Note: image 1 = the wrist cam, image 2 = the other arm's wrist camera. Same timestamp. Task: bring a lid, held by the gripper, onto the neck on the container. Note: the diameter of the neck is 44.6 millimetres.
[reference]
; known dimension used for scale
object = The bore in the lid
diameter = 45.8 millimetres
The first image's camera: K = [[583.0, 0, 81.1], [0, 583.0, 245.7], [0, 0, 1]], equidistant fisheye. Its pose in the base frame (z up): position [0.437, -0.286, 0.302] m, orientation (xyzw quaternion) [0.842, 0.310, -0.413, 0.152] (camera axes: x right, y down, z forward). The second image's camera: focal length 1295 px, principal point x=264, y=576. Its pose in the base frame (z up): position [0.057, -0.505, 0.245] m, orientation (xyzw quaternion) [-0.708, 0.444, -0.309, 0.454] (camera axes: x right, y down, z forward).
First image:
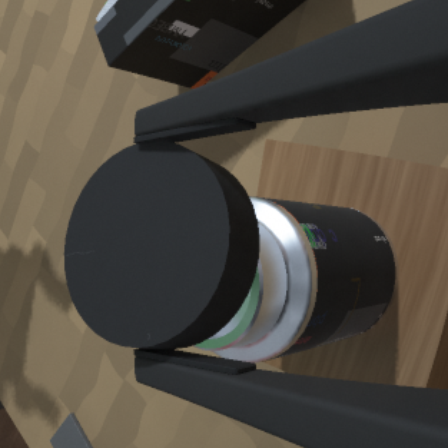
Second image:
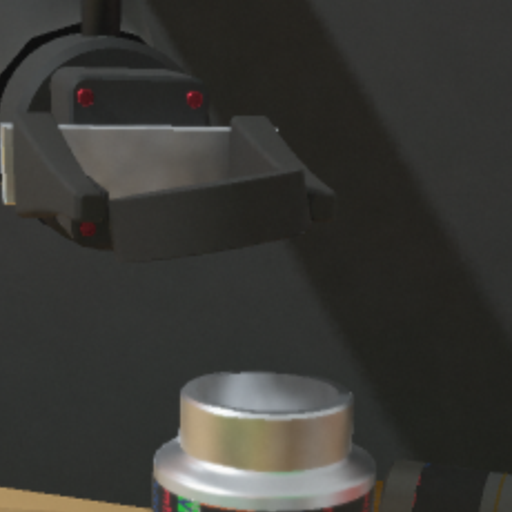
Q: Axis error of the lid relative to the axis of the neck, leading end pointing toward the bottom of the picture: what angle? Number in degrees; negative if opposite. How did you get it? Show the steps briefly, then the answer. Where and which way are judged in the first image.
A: Leading end at x=173, y=251
10 mm back along its center line: x=150, y=245
If it were straight, that would be at x=145, y=251
The difference has a component of 6.0 px toward the top of the picture
At about 4.05 px/mm, that's 6.0 / 4.05 = 1.5 mm
Its back end leans asin(1.5 / 10) = 9° that way, so its leading end points toward the bottom of the picture
Answer: 9
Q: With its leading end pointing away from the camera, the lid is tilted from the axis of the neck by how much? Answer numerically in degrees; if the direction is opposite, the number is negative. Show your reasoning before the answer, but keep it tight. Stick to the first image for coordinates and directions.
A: Leading end at x=173, y=251
10 mm back along its center line: x=150, y=245
If it were straight, that would be at x=145, y=251
The difference has a component of 3.9 px nearer to the camera
At about 2.82 px/mm, that's 3.9 / 2.82 = 1.4 mm
Its back end leans asin(1.4 / 10) = 8° that way, so its leading end points further from the camera
Answer: 8
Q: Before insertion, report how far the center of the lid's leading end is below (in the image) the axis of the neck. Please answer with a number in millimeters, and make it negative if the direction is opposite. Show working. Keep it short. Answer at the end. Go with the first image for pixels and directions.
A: Leading end at x=173, y=251, neck at x=205, y=282
Gap along the axis ≈ 33.9 mm
Pushed straight on, it lands at x=249, y=250
Its miss has a component of 30.3 px toward the top of the picture
Scale that way ≈ 3.21 px/mm
Offset = 30.3 / 3.21 = 9.4 mm
Answer: -9.4
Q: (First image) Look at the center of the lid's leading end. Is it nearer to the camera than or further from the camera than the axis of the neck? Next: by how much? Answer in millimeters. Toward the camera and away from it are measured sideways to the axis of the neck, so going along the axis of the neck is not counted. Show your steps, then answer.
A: The first image: leading end at x=173, y=251, neck at x=205, y=282
The second image: leading end at x=213, y=245, neck at x=267, y=391
Let g be the gap along the axis, d the offset away from the first image's camera, and s the offset downward in the first image
s ≈ -9.4 mm
In the first image it looks 7.8 mm out along the axis: 0.65 g + 0.76 d + 0.03 s = 7.8
In the second image it looks 36.3 mm out along the axis: 0.96 g - 0.25 d + 0.09 s = 36.3
Solving: g = 33.9 mm, d = -18.4 mm
Answer: 18.4 mm nearer
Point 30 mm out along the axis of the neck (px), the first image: x=137, y=287
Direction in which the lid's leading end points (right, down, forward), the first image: [0.69, 0.16, 0.70]
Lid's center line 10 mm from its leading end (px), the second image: x=207, y=204
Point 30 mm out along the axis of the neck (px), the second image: x=271, y=272
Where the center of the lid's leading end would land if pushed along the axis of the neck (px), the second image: x=211, y=375
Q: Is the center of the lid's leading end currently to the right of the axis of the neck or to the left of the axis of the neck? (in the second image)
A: Left
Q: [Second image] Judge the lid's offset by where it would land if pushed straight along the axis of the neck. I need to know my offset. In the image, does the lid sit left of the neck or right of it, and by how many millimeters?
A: Left of it, 14.7 mm
